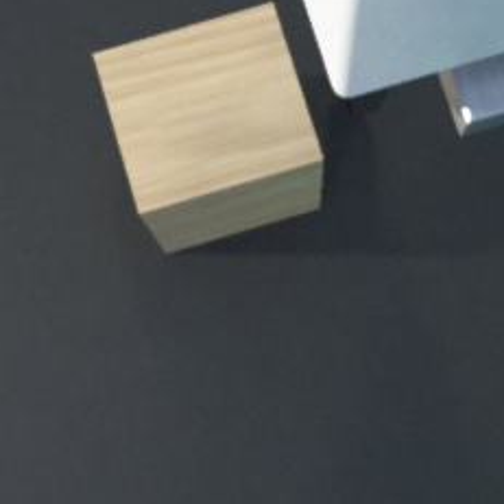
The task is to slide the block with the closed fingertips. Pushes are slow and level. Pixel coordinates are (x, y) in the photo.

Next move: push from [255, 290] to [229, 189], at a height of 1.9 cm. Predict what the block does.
It slides along with almost no turn.
